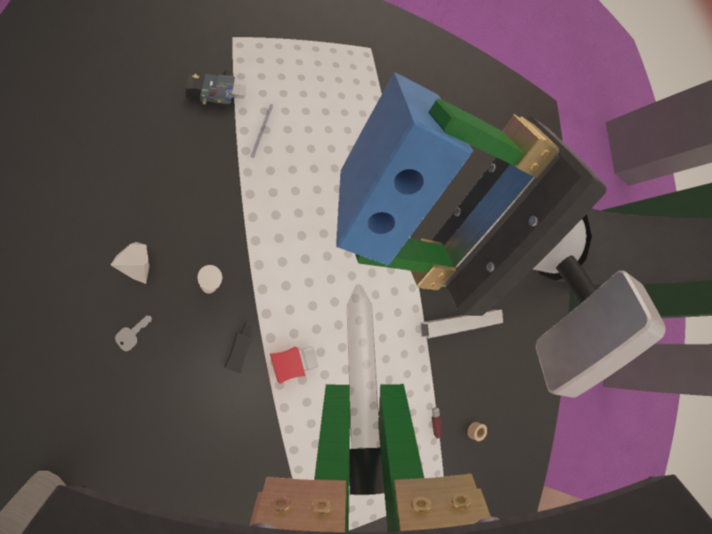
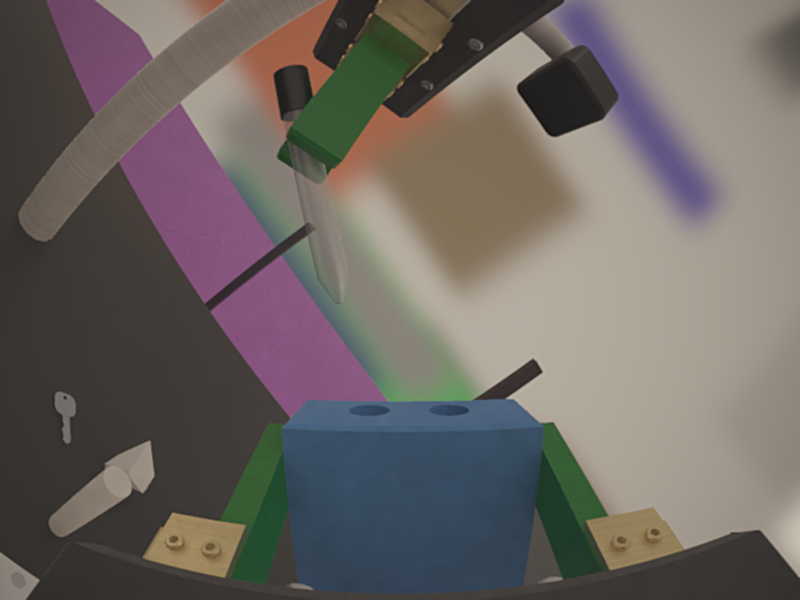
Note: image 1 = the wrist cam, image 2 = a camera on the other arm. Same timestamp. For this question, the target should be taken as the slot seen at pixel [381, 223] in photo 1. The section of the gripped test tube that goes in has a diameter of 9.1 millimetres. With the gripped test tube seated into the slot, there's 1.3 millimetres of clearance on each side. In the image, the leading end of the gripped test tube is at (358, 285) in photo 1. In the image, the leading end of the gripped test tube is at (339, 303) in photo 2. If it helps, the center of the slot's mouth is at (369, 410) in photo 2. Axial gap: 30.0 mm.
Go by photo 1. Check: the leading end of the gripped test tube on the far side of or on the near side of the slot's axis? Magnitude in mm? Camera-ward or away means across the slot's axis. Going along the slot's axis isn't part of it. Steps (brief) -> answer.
Photo 1: tip at (358, 285), slot at (381, 223)
Photo 2: tip at (339, 303), slot at (369, 410)
Let g be the gap along the axis, d the offset away from photo 1's camera, and s the offset to the right in photo 1
s ≈ -10.0 mm
In photo 1 it looks 21.7 mm out along the axis: 0.62 g + 0.79 d + 0.04 s = 21.7
In photo 2 it looks 30.8 mm out along the axis: 0.96 g - 0.12 d - 0.25 s = 30.8
Solving: g = 30.0 mm, d = 4.4 mm
Final answer: far side, 4.4 mm
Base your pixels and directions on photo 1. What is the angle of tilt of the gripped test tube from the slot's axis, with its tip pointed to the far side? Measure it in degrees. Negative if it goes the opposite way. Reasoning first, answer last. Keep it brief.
If it were straight, the gripped test tube would be seen about 48° from end-on
It's seen about 62° from end-on
Its back end leans 62 - 48 = 14° to the far side, so its tip points to the near side
Final answer: -14
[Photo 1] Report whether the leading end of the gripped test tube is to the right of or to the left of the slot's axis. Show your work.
Tip at (358, 285), slot at (381, 223)
Gap along the axis ≈ 30.0 mm
Pushed straight in, it lands at (357, 233)
Its miss has a component of 24.0 px left
Scale that way ≈ 2.39 px/mm
Offset = 24.0 / 2.39 = 10.0 mm
Final answer: left
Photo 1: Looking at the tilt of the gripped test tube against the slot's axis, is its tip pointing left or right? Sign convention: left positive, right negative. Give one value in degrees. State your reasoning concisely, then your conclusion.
Tip at (358, 285)
50 mm back along its center line: (364, 425)
If it were straight, that would be at (359, 415)
The difference has a component of 3.0 px right
At about 3.35 px/mm, that's 3.0 / 3.35 = 0.9 mm
Its back end leans asin(0.9 / 50) = 1° that way, so its tip points left
Final answer: 1
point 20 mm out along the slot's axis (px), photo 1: (384, 256)
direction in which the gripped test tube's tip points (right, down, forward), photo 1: [-0.04, -0.87, 0.50]
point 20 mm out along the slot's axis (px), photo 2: (368, 339)
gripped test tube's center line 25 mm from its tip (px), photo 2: (320, 219)
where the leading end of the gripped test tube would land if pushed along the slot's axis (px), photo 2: (340, 403)
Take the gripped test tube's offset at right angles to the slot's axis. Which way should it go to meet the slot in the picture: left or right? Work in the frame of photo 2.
Right
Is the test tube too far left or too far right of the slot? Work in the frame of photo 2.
left
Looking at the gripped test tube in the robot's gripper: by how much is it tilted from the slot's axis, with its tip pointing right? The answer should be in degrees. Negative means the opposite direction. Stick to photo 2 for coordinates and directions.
13
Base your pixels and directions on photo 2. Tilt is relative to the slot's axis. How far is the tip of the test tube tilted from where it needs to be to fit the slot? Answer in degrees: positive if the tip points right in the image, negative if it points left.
+13°
